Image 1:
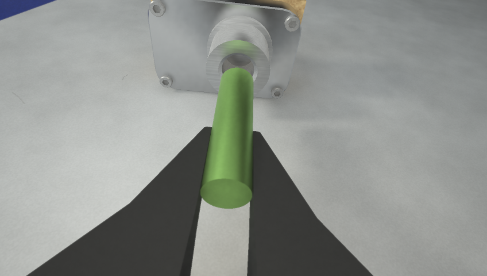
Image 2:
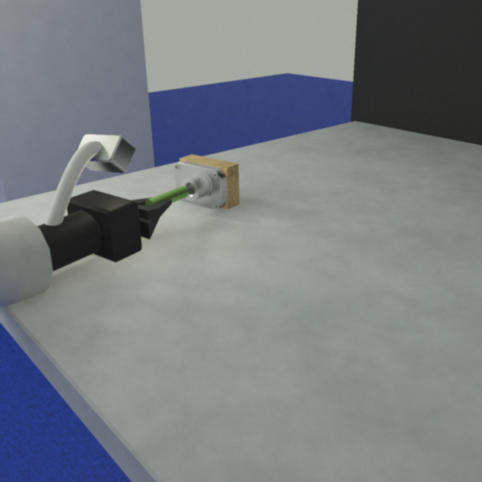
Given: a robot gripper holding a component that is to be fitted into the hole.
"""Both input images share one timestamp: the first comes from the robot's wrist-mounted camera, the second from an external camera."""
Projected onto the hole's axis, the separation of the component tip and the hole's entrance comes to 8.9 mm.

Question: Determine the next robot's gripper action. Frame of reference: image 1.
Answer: It's lined up and straight, so guide it straight in.
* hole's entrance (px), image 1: (237, 71)
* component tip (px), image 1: (237, 82)
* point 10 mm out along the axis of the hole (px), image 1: (236, 84)
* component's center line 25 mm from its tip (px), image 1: (233, 122)
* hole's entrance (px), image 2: (189, 189)
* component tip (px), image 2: (184, 191)
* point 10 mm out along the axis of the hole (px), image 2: (183, 191)
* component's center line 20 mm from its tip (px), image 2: (172, 196)
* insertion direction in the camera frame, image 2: [0.61, -0.34, 0.72]
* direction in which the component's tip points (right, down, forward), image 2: [0.61, -0.34, 0.72]
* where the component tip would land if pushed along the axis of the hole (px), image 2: (189, 189)
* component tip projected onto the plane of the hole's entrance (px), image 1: (238, 71)
